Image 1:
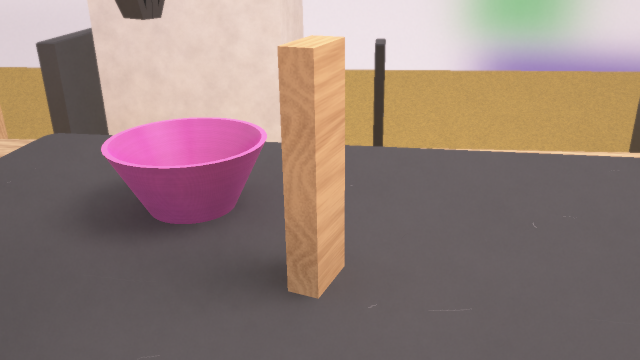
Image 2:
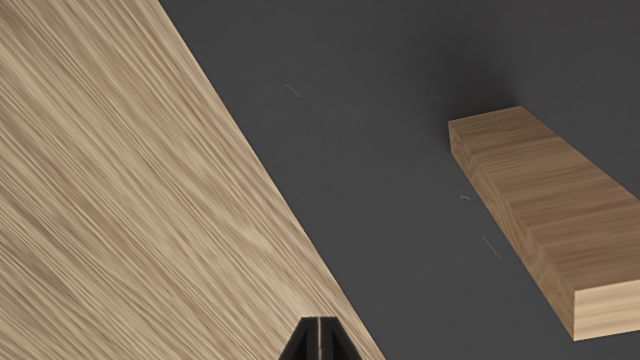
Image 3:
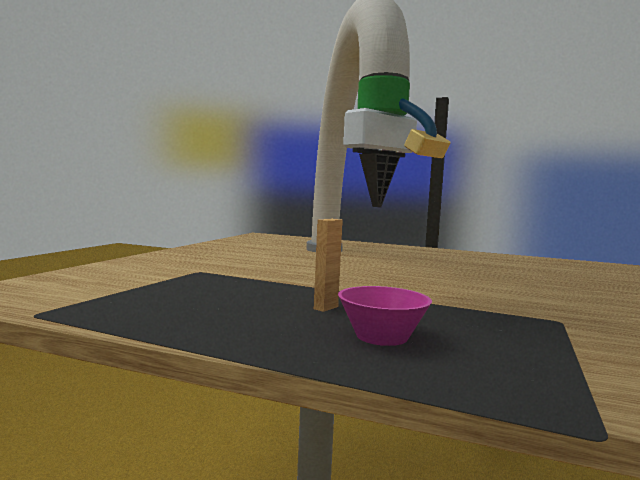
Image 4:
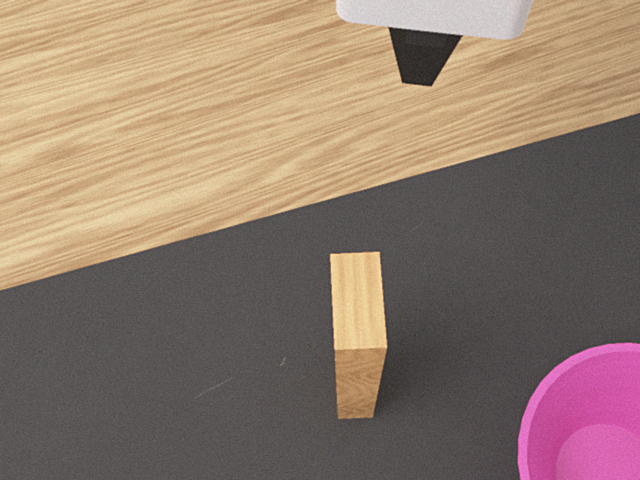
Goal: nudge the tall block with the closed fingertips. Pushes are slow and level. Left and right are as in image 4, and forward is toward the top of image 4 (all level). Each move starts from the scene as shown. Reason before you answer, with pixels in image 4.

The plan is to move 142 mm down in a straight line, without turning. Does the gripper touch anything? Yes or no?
Path of the gripper's tip: (417, 77) to (392, 245)
Height above the table: 135 mm to -7 mm
After 136 mm, a finger hits the table at (401, 247).
Answer: Yes

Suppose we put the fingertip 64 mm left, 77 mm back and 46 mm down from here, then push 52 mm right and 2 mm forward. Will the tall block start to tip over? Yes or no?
Center of mass: (355, 349)
Path: (244, 330) to (387, 323)
The push is 89 mm up, and the edge of the base is 8 mm past the center of mass.
Tipping takes table friction over about 0.1, and most tables have more.
Answer: Yes

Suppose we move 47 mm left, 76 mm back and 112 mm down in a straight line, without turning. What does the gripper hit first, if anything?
Path of the gripper's tip: (417, 77) to (300, 370)
Height above the table: 135 mm to 23 mm
After 77 mm, a finger hits the tall block at (371, 253).
Answer: The tall block
